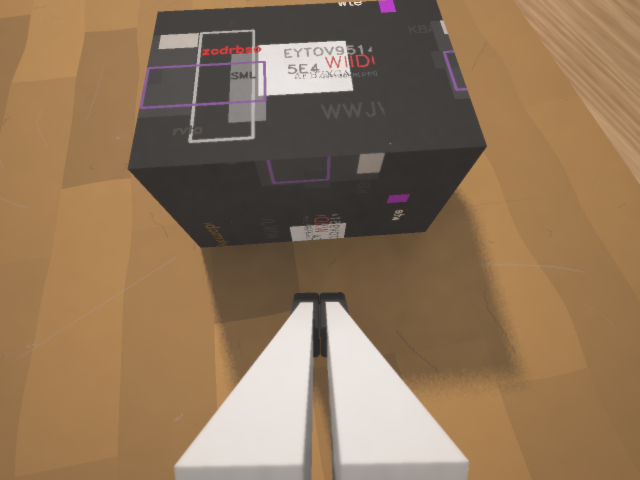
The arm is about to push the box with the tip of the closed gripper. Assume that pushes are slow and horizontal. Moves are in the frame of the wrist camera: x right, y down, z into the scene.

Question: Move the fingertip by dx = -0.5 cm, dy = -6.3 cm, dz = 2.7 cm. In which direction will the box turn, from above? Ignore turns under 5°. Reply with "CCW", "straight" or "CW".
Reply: straight

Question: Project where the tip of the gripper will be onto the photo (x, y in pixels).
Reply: [309, 174]

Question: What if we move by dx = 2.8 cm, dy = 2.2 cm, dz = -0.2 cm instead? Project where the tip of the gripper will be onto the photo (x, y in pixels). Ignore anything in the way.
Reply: [385, 357]

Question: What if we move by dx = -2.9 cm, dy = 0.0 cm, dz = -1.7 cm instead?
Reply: [244, 313]

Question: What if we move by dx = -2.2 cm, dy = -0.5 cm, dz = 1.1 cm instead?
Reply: [272, 289]
